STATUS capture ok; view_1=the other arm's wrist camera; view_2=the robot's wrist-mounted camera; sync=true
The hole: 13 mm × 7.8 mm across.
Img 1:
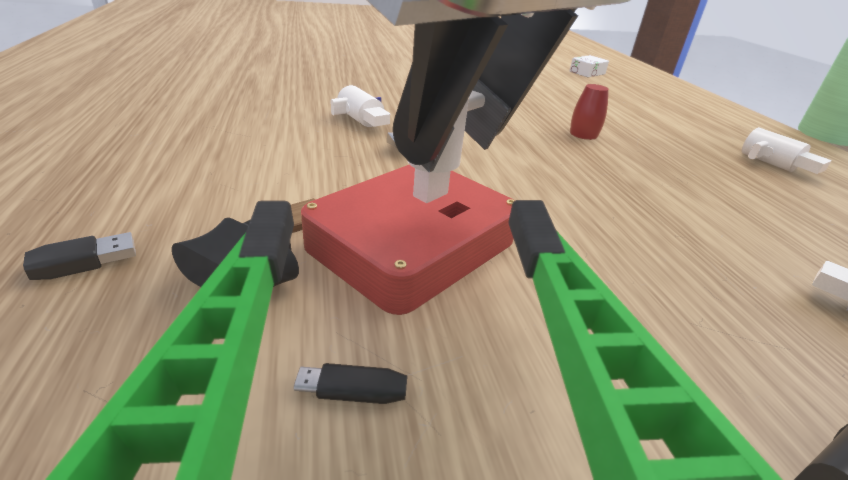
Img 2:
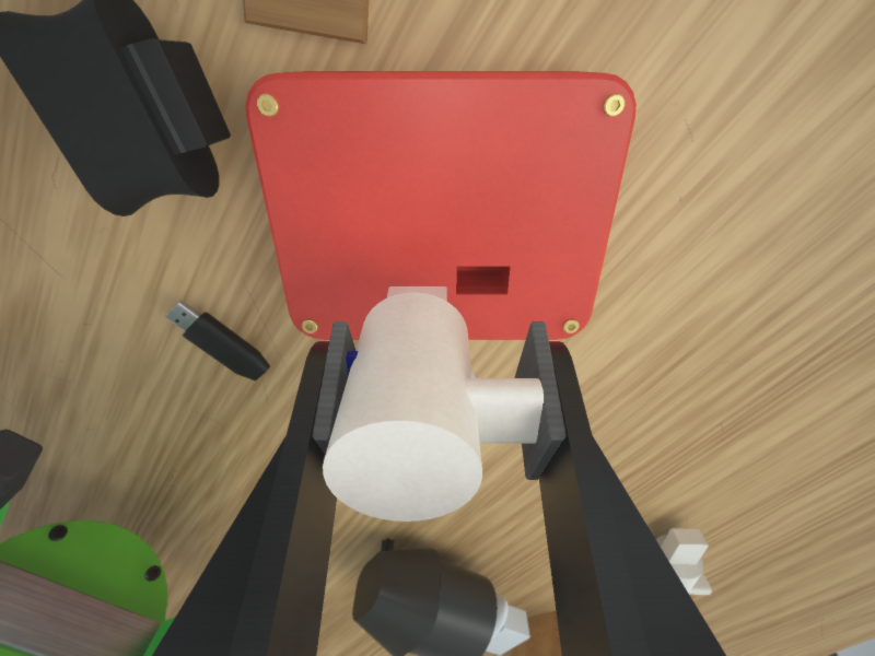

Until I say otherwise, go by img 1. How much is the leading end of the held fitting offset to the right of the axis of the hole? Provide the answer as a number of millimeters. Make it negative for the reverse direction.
-10.3

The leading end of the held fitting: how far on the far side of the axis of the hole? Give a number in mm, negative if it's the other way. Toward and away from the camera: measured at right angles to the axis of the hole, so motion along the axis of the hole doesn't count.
-11.5

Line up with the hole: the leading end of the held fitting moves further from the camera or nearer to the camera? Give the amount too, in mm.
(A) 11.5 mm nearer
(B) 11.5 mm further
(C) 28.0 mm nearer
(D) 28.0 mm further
B

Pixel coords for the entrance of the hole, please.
[454, 209]

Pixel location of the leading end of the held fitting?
[430, 195]

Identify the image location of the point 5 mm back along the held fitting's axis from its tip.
[431, 183]

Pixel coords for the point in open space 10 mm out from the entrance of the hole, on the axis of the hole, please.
[457, 188]

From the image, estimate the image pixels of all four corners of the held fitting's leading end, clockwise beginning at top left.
[413, 196], [434, 187], [446, 193], [426, 203]

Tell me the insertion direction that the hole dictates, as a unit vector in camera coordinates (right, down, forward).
[-0.08, 0.82, 0.56]

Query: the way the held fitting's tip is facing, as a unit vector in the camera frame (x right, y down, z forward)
[-0.08, 0.82, 0.56]

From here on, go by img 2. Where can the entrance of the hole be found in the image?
[482, 280]

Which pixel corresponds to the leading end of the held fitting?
[418, 300]

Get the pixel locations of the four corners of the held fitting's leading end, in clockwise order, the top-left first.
[390, 286], [445, 286], [444, 313], [392, 313]

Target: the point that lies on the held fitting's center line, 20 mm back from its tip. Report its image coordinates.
[413, 353]

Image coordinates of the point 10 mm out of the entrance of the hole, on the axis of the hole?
[486, 300]

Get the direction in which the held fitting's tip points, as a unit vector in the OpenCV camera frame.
[0.00, -0.52, 0.85]

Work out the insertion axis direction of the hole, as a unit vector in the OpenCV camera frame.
[0.00, -0.52, 0.85]

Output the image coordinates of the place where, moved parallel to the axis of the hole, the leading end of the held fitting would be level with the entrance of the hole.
[420, 277]

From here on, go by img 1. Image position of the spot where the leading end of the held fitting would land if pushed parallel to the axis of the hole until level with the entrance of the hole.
[428, 220]

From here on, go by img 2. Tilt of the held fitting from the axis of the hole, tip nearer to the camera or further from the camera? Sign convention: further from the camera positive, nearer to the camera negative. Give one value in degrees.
0

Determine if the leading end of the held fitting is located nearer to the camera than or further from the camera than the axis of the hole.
Nearer

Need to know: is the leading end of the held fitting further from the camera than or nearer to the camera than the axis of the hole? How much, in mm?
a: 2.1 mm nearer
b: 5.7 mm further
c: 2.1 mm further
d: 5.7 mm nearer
a

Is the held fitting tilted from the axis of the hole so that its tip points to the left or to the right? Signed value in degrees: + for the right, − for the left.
0

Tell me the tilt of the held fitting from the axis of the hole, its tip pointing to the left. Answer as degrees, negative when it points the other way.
0

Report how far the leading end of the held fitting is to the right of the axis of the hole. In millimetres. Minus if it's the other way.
-15.3

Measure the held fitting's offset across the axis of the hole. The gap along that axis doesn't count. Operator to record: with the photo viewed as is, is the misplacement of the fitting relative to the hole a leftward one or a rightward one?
Leftward
